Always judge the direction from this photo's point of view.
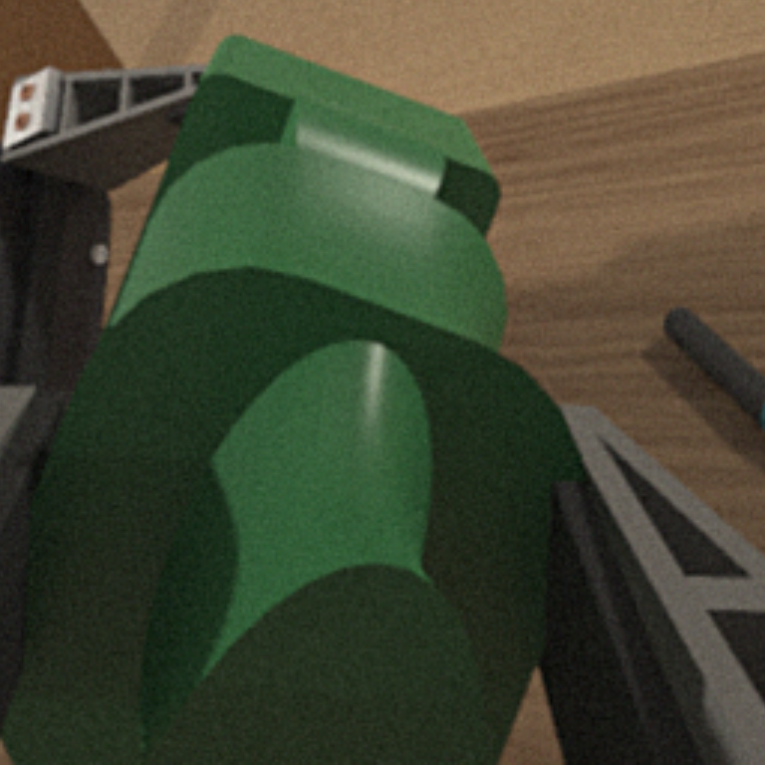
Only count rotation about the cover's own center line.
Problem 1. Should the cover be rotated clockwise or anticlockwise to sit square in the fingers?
Anticlockwise
